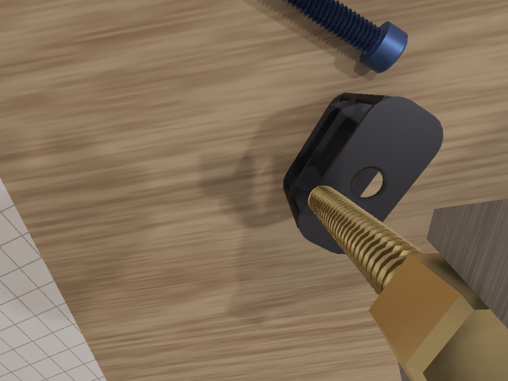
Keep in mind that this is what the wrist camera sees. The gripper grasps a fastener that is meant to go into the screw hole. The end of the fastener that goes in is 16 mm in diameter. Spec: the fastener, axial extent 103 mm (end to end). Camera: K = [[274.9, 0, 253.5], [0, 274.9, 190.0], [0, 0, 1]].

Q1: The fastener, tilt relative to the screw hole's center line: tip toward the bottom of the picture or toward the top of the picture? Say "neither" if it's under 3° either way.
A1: down

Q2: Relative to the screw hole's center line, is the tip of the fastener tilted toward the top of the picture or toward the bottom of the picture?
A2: down

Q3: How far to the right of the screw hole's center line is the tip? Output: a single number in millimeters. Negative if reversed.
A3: -23.7

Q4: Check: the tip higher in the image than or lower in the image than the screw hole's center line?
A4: lower

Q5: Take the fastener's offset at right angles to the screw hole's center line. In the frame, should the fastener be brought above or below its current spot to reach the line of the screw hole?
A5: Above
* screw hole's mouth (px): (368, 184)
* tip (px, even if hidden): (322, 199)
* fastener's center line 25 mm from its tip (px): (338, 214)
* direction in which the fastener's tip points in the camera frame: [-0.03, -0.22, 0.97]
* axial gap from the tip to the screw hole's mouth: 1.1 mm
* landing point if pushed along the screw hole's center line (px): (321, 198)
